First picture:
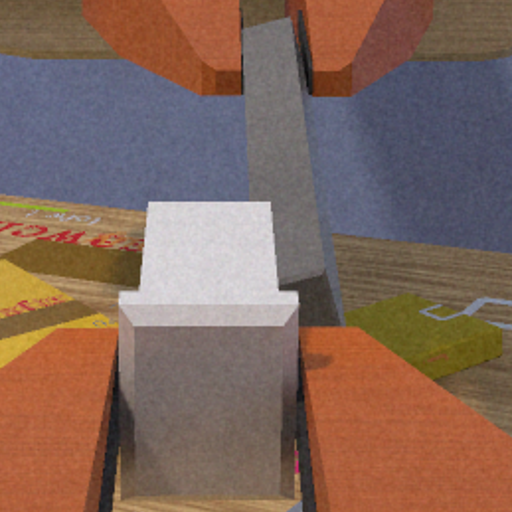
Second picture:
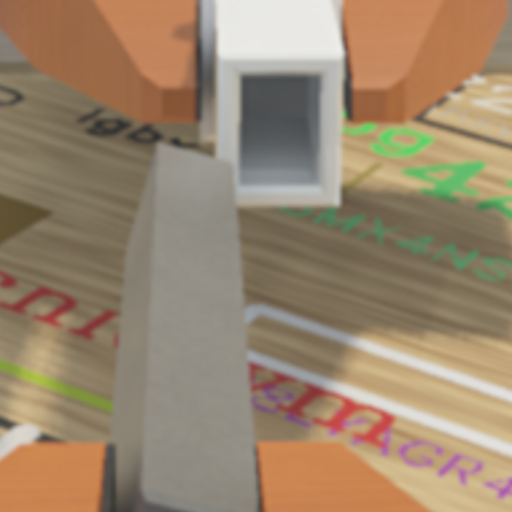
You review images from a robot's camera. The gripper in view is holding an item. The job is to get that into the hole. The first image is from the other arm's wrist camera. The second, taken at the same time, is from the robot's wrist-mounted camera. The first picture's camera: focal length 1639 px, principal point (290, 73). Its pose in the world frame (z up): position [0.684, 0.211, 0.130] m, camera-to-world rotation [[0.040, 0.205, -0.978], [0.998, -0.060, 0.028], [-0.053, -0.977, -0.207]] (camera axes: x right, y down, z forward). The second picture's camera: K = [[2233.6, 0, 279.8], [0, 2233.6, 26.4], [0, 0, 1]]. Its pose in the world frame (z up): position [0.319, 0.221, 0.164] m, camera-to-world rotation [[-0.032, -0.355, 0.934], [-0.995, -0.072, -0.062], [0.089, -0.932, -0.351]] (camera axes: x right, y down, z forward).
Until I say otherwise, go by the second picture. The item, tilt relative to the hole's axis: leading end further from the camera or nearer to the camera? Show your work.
If it were straight, the item would be seen about 20° from end-on
It's seen about 17° from end-on
Its tail end leans 20 - 17 = 3° nearer to the camera, so its leading end points further from the camera
Answer: Further
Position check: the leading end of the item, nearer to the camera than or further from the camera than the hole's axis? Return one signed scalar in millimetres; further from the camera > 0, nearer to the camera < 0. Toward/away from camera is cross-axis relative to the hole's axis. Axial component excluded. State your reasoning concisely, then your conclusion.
The second picture: leading end at (179, 204), hole at (280, 132)
The first picture: leading end at (302, 324), hole at (209, 272)
Let g be the gap along the axis, d the offset away from the second picture's camera, and s the offset to the right in the second picture
s ≈ -10.3 mm
In the second picture it looks 5.9 mm out along the axis: 0.32 g + 0.95 d + 0.07 s = 5.9
In the first picture it looks -5.5 mm out along the axis: 0.41 g - 0.91 d + 0.06 s = -5.5
Solving: g = 2.0 mm, d = 6.3 mm
Answer: +6.3
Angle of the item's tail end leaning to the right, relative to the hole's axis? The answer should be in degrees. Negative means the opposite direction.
0
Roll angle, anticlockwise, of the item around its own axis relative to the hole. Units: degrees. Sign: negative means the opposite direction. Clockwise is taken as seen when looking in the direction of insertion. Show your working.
Across its leading end, its midline runs from (147, 195) to (212, 213)
Matched to the hole, that would run from (145, 204) to (213, 204)
So it's rolled about 16° clockwise
Answer: -16
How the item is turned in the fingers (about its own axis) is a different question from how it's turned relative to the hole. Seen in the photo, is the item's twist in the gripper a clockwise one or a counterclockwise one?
It's a clockwise twist.
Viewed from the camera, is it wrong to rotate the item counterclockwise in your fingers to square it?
No
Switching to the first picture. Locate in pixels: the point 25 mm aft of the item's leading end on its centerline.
(292, 221)
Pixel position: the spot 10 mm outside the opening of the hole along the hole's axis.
(209, 234)
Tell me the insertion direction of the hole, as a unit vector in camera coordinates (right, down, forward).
[0.04, 0.29, -0.95]
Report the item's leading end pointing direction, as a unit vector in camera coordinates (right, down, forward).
[0.04, 0.35, -0.94]
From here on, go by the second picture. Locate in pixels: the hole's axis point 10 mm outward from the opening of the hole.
(284, 165)
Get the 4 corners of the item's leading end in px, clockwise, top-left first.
(161, 147), (227, 165), (197, 261), (132, 243)
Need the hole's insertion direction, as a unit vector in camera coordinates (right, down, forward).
[-0.04, -0.27, 0.96]
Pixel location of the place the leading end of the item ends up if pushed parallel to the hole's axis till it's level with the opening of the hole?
(179, 197)
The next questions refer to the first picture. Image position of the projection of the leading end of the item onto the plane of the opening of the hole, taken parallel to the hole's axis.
(303, 333)
